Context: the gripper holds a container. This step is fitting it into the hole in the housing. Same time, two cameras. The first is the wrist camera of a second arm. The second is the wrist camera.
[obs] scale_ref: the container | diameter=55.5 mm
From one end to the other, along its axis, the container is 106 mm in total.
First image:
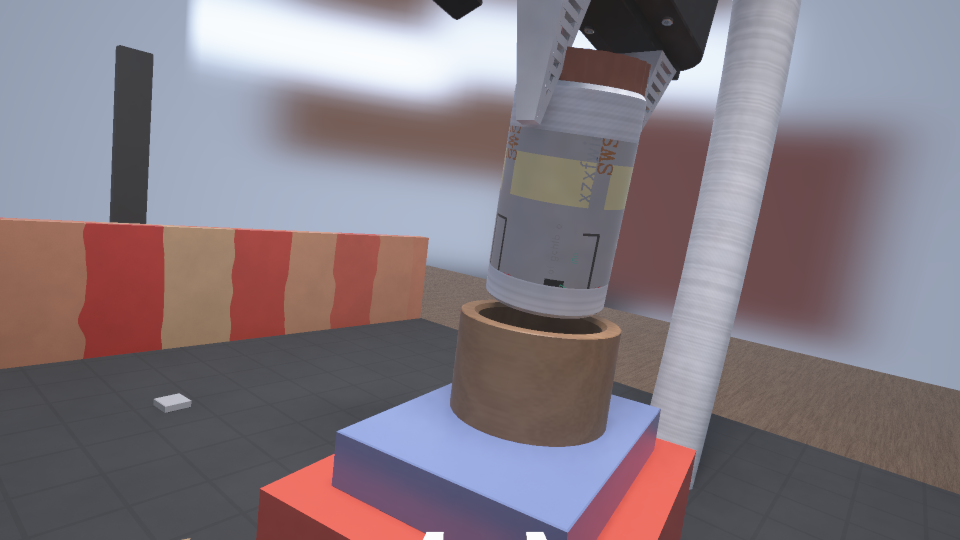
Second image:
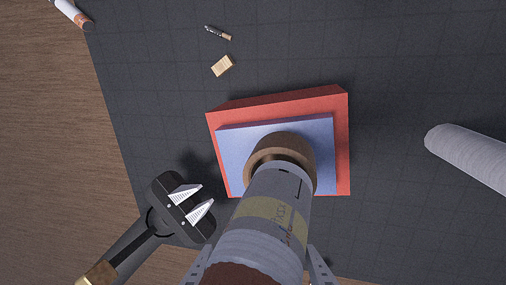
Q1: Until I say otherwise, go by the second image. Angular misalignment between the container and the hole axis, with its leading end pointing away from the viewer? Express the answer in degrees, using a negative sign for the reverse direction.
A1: -7
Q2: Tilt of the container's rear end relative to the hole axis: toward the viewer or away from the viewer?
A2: Away
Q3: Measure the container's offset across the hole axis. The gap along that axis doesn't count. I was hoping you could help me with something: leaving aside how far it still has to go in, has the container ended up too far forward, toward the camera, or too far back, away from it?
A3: forward
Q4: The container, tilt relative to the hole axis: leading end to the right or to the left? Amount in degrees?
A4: Right, 5°
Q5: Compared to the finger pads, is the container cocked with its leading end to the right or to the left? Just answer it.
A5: Right
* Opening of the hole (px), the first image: [540, 316]
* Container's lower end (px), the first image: [543, 298]
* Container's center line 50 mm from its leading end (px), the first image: [562, 192]
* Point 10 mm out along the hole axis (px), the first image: [543, 295]
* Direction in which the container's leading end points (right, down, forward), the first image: [-0.14, 0.96, 0.26]
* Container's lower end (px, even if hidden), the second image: [282, 184]
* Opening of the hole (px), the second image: [278, 181]
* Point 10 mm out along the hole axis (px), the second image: [277, 187]
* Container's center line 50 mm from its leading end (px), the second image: [268, 227]
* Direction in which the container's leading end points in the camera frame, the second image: [0.30, -0.47, 0.83]
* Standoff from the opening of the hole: 0.79 cm
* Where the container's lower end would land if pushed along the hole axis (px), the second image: [283, 179]
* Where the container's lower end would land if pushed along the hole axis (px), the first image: [541, 314]
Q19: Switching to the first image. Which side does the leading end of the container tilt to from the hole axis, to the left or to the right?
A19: Left
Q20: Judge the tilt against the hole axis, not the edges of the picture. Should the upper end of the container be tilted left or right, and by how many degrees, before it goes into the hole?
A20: Left, 2 degrees
